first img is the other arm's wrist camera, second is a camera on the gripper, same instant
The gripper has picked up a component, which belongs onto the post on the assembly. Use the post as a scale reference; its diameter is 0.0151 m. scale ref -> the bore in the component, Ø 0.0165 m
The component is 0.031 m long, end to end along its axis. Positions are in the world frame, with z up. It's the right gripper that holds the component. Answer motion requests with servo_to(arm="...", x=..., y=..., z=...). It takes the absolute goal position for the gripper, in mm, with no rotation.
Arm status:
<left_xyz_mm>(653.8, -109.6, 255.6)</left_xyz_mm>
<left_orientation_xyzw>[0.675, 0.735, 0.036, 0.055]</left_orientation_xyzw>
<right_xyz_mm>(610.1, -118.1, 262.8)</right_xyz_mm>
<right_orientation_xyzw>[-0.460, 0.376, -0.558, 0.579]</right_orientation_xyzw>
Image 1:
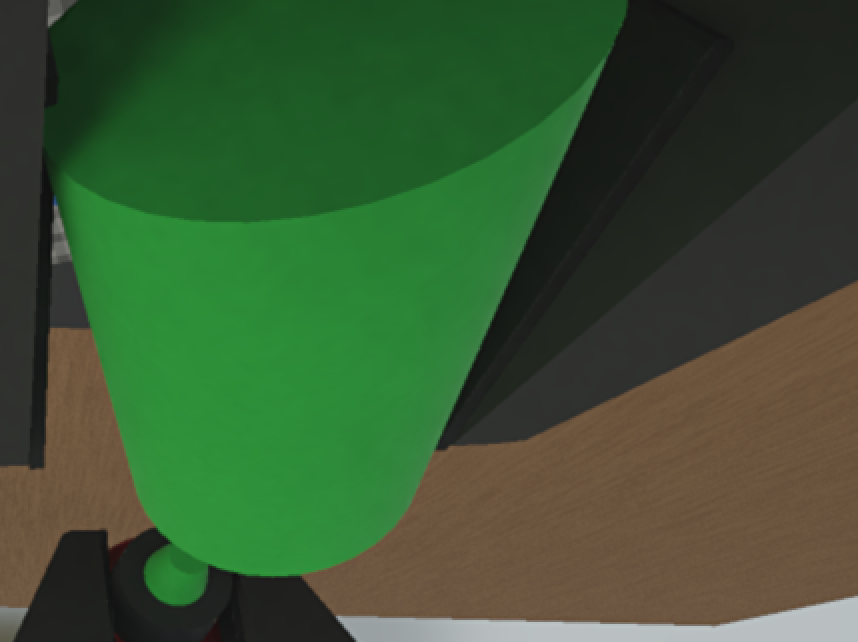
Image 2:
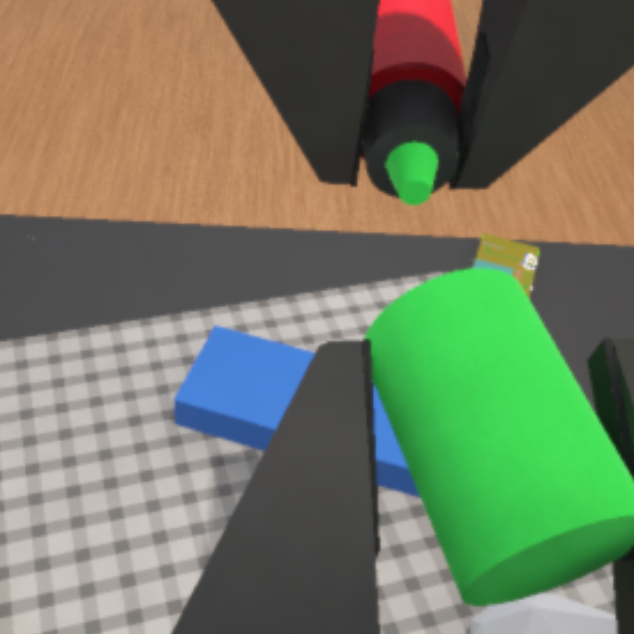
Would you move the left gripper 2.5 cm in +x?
servo_to(arm="left", x=678.8, y=-109.6, z=255.6)
